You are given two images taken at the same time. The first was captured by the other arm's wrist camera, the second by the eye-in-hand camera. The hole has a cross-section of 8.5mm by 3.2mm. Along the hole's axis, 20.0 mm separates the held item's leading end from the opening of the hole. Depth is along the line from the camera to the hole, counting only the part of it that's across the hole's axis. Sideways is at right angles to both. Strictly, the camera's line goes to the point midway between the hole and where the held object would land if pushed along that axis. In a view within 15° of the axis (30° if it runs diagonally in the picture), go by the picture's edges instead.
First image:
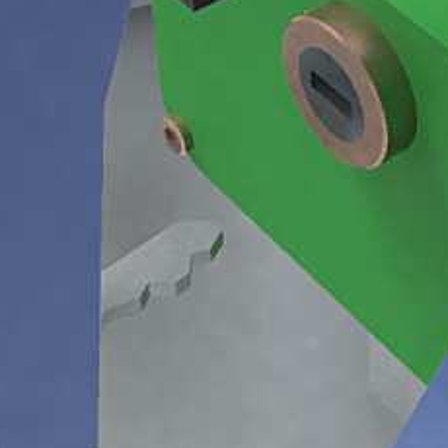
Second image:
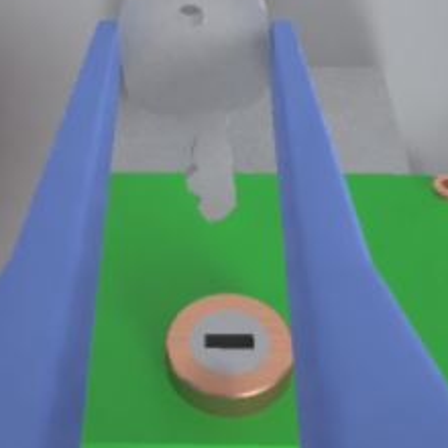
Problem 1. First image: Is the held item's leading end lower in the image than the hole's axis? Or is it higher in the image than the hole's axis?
Lower
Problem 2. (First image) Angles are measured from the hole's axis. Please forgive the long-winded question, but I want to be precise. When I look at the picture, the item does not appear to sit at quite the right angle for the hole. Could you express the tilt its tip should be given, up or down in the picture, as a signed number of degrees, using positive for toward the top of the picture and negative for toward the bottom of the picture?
-4°
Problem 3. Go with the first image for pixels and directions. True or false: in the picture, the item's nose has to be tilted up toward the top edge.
False
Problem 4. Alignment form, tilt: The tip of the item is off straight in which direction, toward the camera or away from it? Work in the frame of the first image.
The tip is off straight by 3° away from the camera.
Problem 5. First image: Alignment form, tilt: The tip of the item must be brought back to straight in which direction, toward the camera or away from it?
The tip must be brought back 3° toward the camera.
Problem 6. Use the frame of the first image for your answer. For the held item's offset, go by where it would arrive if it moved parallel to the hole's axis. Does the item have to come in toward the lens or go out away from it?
in
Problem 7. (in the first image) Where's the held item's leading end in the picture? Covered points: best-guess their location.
(216, 232)
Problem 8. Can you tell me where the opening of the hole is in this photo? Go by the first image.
(331, 94)
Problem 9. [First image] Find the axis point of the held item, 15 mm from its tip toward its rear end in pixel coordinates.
(117, 299)
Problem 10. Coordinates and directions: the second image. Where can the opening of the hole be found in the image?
(229, 341)
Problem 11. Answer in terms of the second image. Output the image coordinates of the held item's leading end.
(214, 215)
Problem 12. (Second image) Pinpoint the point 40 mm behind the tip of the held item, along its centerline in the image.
(190, 14)
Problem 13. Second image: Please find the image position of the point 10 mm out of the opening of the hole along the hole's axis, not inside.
(230, 300)
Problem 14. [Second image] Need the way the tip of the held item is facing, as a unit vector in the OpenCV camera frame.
[0.11, 0.86, 0.50]
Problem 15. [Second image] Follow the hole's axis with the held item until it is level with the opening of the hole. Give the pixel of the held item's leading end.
(213, 298)
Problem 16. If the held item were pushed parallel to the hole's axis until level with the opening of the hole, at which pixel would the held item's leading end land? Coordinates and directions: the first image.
(344, 158)
